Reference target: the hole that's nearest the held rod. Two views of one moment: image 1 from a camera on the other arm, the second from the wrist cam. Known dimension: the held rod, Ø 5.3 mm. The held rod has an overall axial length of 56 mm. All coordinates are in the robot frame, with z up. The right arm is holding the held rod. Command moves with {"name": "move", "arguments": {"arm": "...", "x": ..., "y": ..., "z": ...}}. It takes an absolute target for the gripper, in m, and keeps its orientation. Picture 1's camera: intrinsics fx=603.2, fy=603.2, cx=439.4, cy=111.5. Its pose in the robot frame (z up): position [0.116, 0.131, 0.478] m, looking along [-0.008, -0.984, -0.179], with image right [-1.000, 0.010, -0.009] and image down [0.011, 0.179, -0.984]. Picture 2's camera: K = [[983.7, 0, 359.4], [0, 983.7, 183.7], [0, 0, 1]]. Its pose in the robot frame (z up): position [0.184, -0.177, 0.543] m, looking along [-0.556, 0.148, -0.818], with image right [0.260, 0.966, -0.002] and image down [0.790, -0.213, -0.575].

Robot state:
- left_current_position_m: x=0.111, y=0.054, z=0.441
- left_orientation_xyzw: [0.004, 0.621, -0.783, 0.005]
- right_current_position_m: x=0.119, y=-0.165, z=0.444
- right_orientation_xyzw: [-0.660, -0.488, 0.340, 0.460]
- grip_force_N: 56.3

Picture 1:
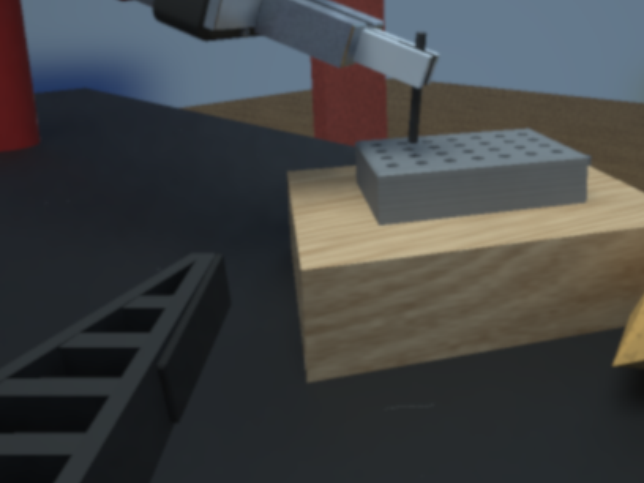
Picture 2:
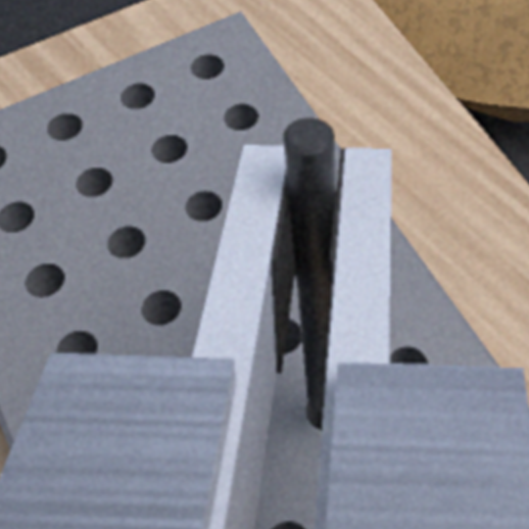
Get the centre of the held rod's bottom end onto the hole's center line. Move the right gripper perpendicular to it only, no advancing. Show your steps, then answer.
Now at x=0.119, y=-0.165, z=0.444
Move by x=-0.001, y=0.000, z=0.000
x: 0.119 - 0.001 = 0.118
y: -0.165 + 0.000 = -0.165
z: 0.444 + 0.000 = 0.444
Answer: {"name": "move", "arguments": {"arm": "right", "x": 0.118, "y": -0.165, "z": 0.444}}
